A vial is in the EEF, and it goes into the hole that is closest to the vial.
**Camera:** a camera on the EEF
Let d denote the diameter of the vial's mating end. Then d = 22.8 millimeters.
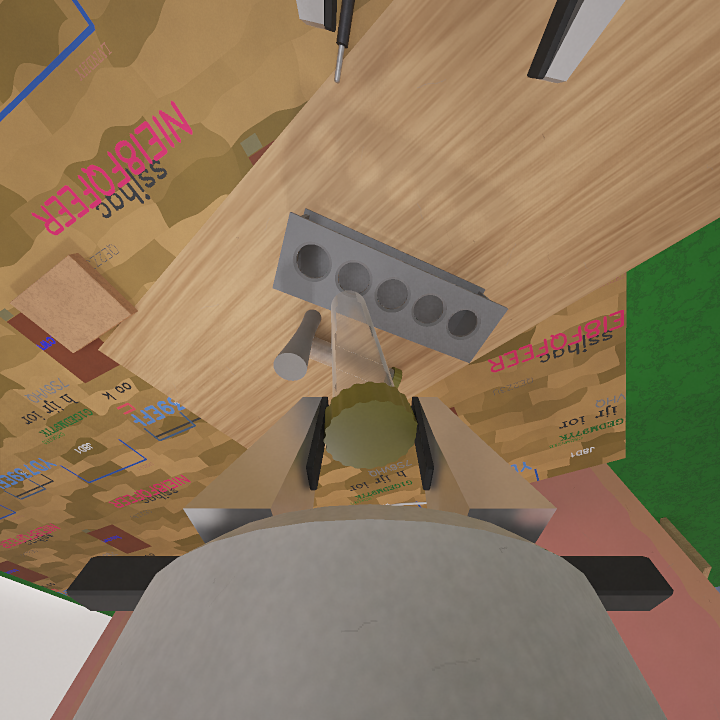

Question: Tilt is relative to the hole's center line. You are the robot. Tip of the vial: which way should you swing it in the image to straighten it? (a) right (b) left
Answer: a
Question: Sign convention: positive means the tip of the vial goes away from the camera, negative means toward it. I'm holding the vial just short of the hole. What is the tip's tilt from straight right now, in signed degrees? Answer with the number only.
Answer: 2
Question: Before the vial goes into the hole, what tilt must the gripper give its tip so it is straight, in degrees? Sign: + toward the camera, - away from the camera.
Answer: +2°
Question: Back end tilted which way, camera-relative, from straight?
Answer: Toward the camera.
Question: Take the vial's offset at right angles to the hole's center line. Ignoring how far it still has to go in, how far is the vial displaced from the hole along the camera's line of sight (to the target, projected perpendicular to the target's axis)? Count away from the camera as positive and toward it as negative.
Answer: +8.1 mm
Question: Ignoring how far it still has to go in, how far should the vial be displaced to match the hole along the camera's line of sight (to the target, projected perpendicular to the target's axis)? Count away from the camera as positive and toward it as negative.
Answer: -8.1 mm
